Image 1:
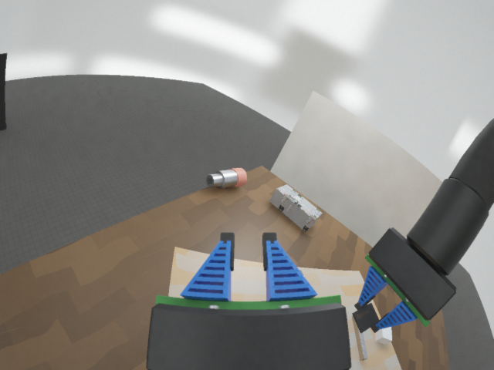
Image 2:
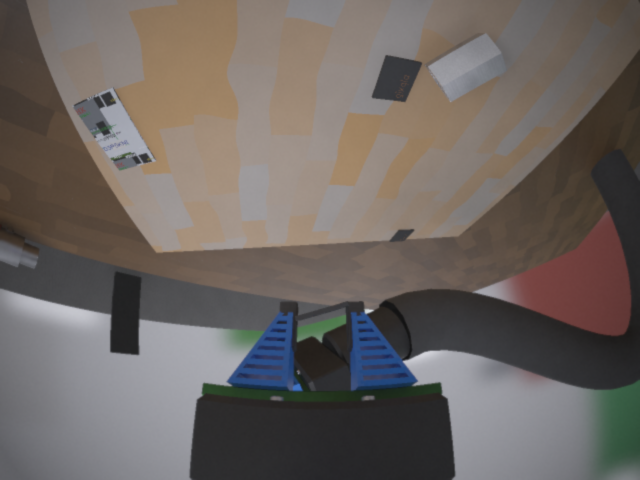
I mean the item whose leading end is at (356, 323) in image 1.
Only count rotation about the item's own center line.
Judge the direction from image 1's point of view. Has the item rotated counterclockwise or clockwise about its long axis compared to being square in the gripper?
clockwise
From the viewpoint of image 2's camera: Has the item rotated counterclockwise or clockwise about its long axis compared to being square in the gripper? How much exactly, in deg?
counterclockwise, 16 deg
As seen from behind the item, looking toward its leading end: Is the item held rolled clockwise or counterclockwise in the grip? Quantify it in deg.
counterclockwise, 16 deg
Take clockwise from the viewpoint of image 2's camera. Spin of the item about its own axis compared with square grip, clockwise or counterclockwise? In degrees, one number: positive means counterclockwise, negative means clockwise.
+16
